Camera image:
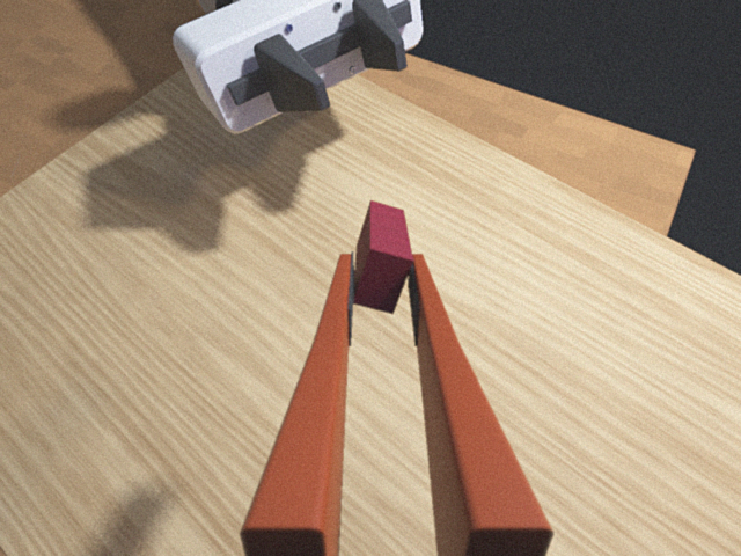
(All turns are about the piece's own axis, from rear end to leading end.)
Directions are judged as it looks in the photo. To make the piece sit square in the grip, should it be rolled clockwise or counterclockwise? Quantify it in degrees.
counterclockwise, 17°
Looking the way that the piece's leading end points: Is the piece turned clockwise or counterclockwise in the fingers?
clockwise
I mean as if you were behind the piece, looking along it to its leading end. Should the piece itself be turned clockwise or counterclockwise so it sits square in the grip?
counterclockwise
